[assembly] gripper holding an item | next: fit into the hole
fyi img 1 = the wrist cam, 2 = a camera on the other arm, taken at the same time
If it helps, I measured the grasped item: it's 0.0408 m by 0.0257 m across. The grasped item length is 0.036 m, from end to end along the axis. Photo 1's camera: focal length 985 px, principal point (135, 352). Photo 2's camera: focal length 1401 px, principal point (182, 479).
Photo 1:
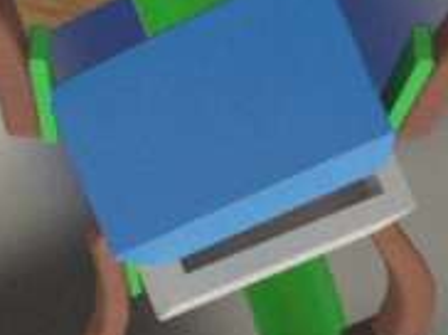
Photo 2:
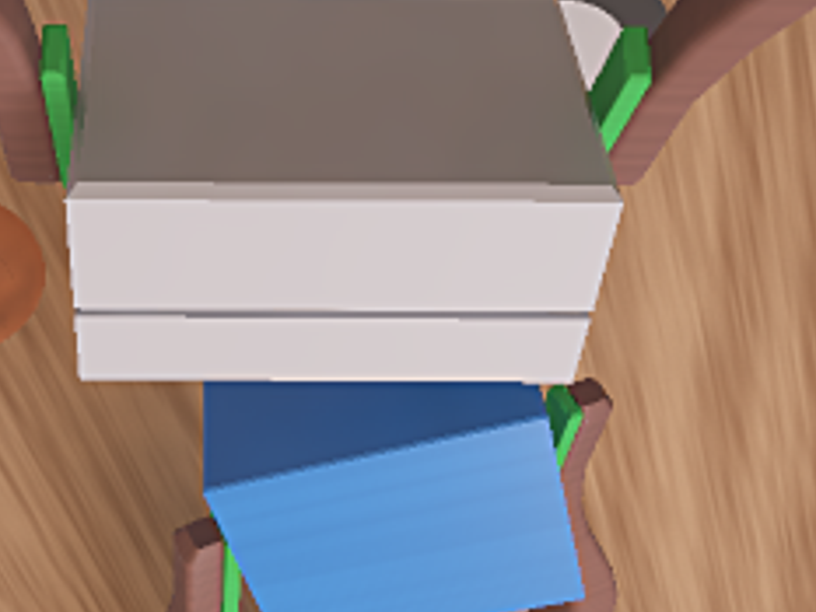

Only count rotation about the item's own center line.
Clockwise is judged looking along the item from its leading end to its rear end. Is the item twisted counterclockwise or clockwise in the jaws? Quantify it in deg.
Clockwise, 23.3 deg

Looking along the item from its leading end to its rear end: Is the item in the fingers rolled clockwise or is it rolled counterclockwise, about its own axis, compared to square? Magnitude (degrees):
Clockwise, 23.3 deg
